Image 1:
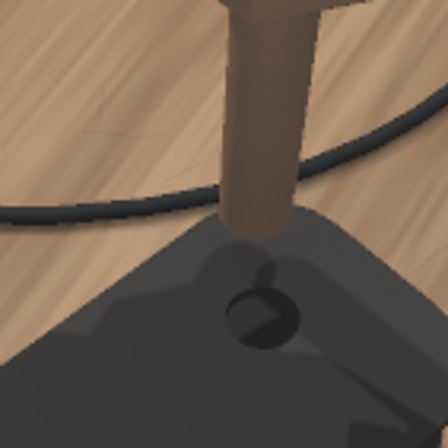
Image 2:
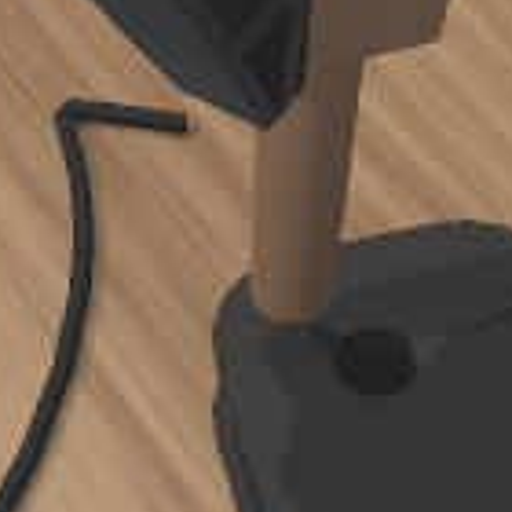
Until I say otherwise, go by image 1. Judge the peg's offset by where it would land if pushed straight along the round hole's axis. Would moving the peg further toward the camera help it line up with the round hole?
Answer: Yes
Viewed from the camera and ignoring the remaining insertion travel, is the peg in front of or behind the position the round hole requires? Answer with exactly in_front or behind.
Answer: behind
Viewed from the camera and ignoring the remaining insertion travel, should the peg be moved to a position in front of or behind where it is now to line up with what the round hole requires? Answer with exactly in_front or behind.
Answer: in_front
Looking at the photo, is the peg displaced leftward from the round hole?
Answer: Yes
